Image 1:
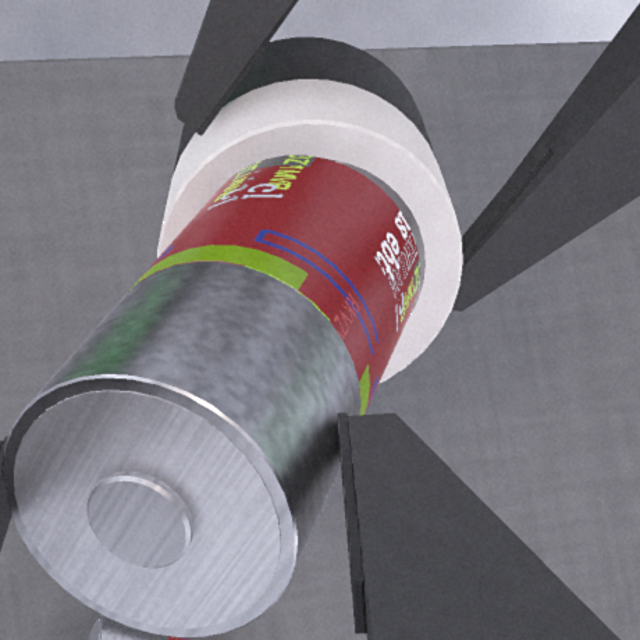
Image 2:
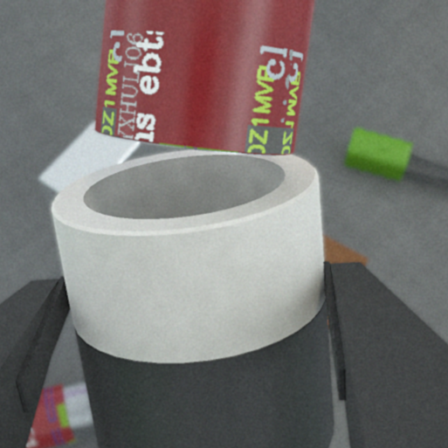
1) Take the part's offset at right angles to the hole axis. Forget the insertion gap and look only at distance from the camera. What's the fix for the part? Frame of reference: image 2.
Move it away from the camera.
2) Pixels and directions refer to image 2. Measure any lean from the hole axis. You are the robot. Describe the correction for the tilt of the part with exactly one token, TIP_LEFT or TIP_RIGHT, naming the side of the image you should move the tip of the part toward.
TIP_RIGHT
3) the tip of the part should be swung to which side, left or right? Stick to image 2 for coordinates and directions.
right
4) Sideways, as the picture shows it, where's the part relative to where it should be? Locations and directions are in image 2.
Too far right
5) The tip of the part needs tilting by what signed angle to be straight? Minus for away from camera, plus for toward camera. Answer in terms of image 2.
-10°
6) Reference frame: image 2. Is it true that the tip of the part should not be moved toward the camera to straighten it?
Yes
